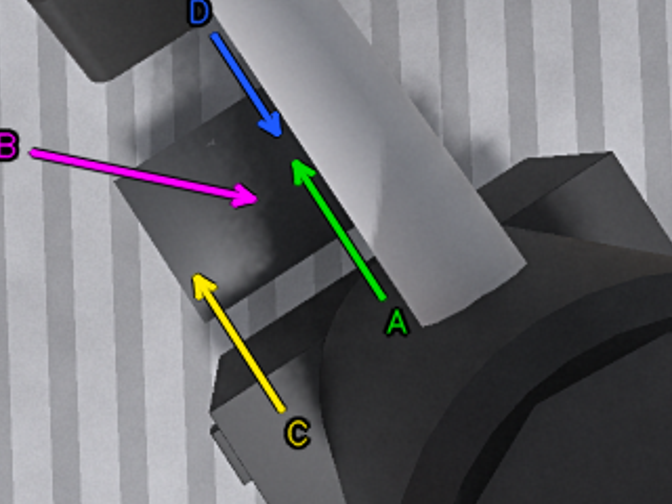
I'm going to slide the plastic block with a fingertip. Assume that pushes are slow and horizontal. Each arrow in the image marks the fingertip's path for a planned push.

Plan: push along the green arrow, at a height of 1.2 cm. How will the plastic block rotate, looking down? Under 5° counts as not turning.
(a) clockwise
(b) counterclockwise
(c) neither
b
